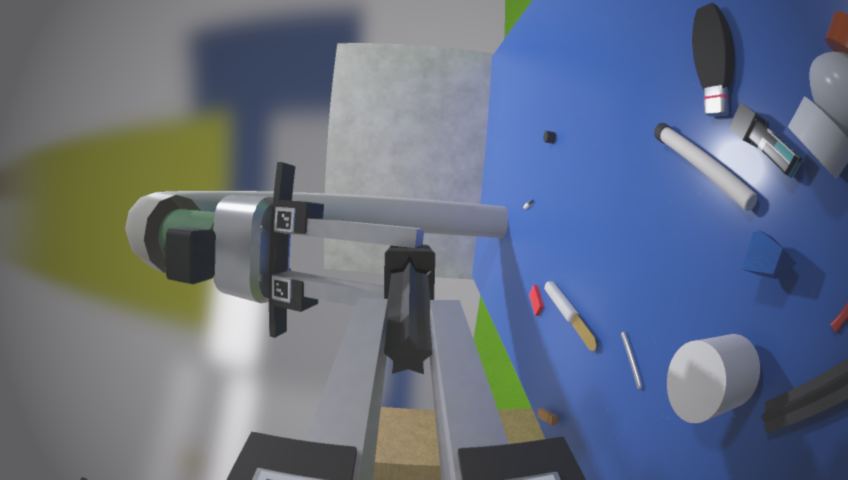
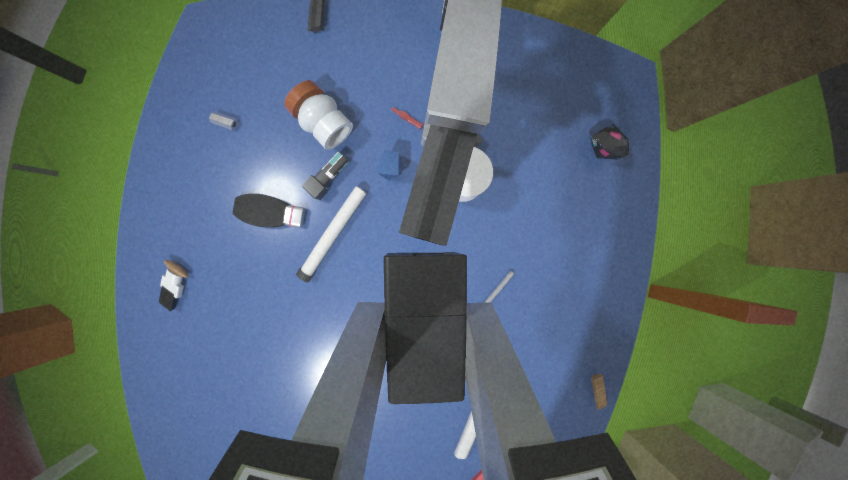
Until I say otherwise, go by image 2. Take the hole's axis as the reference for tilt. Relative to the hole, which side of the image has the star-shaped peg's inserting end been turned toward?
Left
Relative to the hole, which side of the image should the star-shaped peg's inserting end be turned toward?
Right
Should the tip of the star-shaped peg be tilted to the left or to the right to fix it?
The tip should be tilted to the right.
